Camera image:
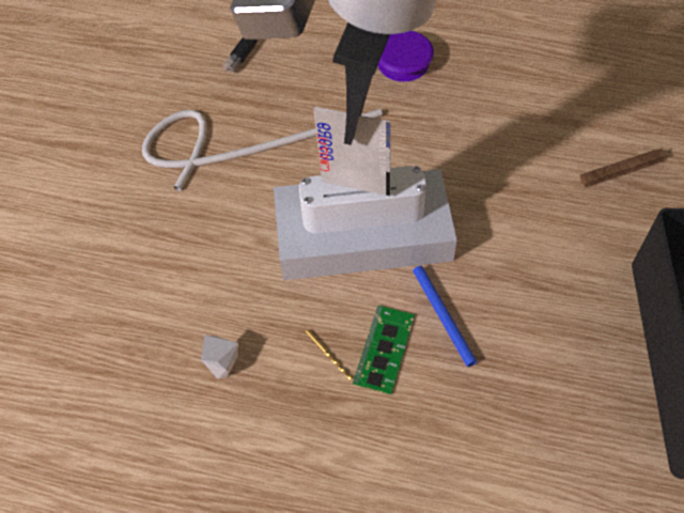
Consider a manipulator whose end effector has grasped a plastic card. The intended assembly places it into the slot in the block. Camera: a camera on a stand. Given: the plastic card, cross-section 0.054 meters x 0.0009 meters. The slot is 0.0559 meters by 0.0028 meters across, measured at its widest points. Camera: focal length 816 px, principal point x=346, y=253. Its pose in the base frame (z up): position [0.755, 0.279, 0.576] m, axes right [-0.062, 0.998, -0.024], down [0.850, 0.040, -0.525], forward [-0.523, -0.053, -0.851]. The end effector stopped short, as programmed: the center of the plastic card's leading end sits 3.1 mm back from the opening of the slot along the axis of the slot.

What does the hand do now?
Turn the plastic card 23° counterclockwise, as seen from its top. Move the plastic card 3.3 mm right. Then slide it straight in.
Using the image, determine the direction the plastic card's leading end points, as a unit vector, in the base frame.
[-0.01, 0.02, -1.00]
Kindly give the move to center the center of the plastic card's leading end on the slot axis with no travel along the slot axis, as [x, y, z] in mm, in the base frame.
[0.4, 3.3, 0.0]
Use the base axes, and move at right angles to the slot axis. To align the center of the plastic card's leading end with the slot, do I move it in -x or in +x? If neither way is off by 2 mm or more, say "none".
none
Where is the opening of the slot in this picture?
x=360, y=191
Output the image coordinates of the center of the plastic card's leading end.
x=355, y=188
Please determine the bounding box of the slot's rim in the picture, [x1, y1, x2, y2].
[323, 186, 396, 197]
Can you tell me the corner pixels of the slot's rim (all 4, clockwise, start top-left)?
x=323, y=194, x=396, y=186, x=396, y=189, x=324, y=197
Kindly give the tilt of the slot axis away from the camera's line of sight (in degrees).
36
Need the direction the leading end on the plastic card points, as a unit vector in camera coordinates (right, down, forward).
[0.04, 0.52, 0.86]
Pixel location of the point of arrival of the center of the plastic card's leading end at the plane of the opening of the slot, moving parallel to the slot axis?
x=355, y=191
